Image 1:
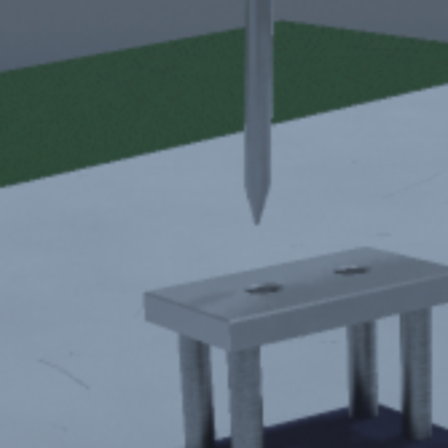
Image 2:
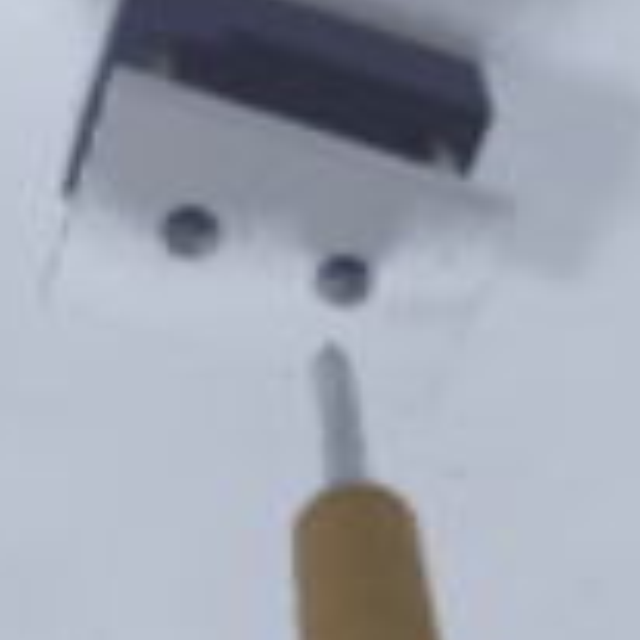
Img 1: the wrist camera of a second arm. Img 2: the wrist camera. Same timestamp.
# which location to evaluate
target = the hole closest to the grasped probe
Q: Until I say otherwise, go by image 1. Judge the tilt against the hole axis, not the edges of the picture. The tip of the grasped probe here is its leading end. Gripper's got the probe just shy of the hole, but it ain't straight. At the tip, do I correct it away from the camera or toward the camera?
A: Toward
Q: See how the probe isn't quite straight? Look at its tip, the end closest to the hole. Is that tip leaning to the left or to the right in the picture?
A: Left
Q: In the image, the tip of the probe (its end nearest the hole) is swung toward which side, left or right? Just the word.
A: left
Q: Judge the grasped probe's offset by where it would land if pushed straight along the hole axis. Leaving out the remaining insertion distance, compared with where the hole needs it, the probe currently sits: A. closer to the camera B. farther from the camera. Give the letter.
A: B
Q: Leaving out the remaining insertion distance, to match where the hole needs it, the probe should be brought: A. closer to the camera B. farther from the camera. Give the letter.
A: A
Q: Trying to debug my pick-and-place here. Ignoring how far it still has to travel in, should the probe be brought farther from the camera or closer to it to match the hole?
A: Closer
